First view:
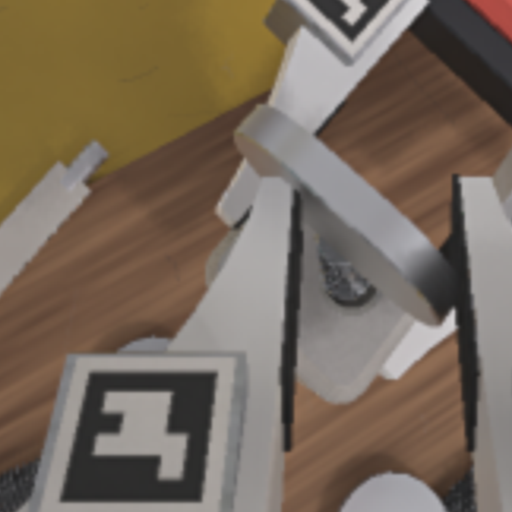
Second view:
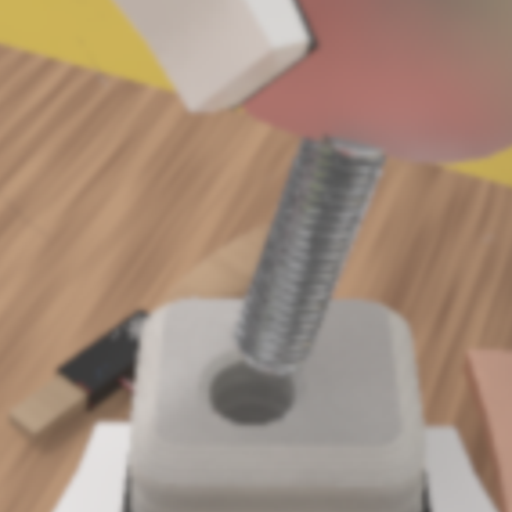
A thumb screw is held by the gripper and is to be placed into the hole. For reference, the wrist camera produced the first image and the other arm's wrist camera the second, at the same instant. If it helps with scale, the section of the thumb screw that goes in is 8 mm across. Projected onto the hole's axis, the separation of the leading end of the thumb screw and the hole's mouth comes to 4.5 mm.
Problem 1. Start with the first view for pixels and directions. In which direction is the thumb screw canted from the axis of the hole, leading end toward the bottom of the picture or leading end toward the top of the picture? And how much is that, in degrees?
Down, 10 deg
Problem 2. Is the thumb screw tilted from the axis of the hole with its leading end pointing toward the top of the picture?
No
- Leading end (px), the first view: (347, 272)
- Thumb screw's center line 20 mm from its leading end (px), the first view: (345, 244)
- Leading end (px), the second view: (270, 345)
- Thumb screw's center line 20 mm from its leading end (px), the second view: (328, 188)
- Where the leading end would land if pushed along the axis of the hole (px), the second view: (269, 380)
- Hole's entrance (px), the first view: (352, 276)
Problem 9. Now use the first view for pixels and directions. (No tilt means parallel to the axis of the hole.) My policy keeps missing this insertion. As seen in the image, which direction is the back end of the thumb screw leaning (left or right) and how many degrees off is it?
Left, 11 degrees
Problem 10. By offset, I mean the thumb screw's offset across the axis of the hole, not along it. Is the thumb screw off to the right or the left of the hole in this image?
The left
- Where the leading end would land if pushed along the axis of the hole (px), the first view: (341, 272)
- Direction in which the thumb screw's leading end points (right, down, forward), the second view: [-0.26, 0.86, 0.43]
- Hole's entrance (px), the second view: (252, 385)
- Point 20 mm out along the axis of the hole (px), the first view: (379, 278)
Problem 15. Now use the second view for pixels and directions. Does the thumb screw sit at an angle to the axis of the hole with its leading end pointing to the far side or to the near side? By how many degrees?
Far side, 1 deg
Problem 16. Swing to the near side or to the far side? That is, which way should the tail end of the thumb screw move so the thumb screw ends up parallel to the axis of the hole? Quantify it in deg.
Far side, 1 deg
